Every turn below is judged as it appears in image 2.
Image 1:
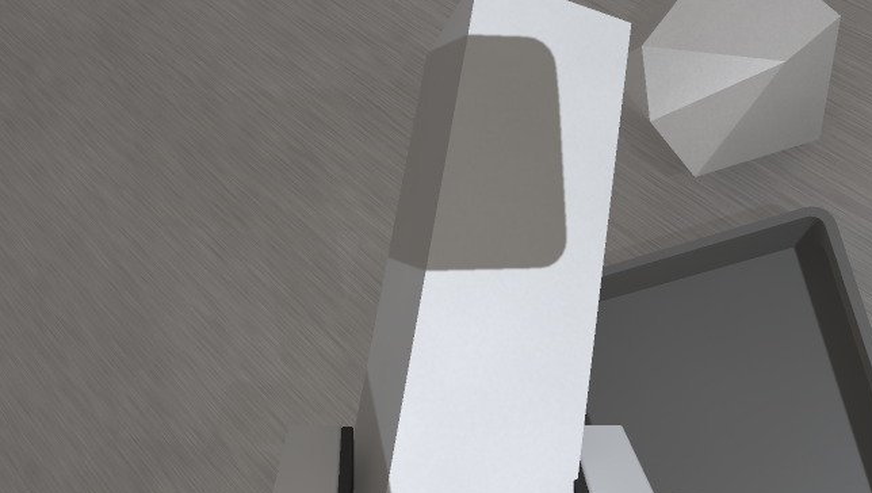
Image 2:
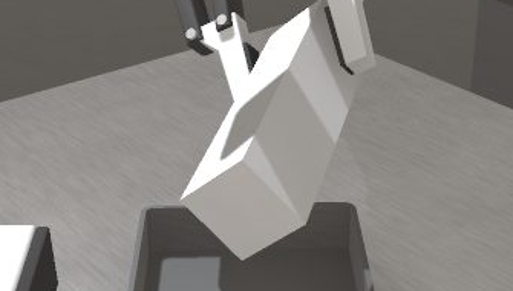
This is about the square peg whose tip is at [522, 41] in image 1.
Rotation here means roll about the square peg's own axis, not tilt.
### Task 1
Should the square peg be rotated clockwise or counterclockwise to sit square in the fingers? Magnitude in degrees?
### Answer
15.4° clockwise
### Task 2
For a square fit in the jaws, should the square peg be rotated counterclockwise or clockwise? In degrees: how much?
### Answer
15.4° clockwise
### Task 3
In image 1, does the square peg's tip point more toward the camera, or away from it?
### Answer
Away
